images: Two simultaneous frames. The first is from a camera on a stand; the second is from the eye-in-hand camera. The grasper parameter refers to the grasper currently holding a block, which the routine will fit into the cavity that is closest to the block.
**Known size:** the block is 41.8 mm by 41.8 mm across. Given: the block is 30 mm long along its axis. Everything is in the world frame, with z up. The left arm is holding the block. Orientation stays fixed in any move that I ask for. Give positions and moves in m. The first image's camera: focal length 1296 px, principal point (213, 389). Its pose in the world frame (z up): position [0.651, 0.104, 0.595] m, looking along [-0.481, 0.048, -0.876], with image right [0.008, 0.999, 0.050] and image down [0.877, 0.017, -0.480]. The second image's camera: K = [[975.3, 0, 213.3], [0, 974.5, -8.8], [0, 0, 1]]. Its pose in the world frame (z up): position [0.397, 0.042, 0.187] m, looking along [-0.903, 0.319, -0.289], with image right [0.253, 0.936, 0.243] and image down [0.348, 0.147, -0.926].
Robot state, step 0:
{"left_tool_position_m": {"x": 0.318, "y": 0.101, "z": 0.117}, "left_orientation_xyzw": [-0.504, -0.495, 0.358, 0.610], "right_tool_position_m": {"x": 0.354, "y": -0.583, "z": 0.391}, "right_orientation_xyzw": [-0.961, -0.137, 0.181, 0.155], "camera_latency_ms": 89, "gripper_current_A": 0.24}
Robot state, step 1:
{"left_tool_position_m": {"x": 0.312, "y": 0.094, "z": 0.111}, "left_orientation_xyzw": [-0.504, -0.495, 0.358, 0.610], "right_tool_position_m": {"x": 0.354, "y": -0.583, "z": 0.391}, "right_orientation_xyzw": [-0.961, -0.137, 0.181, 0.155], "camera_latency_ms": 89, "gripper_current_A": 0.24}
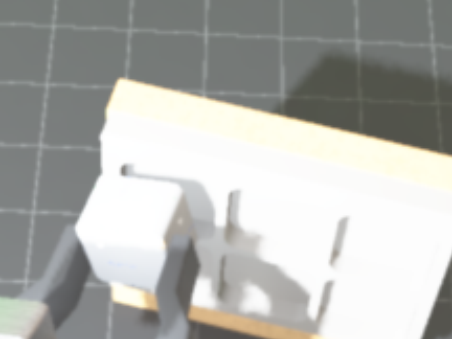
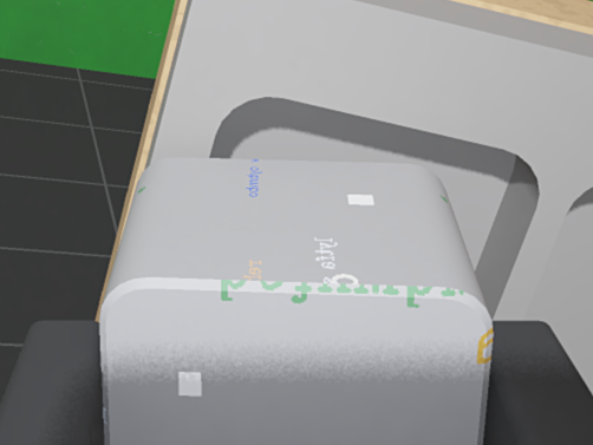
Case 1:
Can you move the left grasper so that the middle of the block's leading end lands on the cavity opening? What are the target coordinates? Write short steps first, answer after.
Now at {"x": 0.312, "y": 0.094, "z": 0.111}
Move by {"x": -0.001, "y": 0.008, "z": 0.004}
x: 0.312 - 0.001 = 0.311
y: 0.094 + 0.008 = 0.102
z: 0.111 + 0.004 = 0.115
Answer: {"x": 0.311, "y": 0.102, "z": 0.115}
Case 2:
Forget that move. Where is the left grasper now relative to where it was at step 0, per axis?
{"x": -0.006, "y": -0.007, "z": -0.006}
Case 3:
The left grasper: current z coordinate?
0.111 m
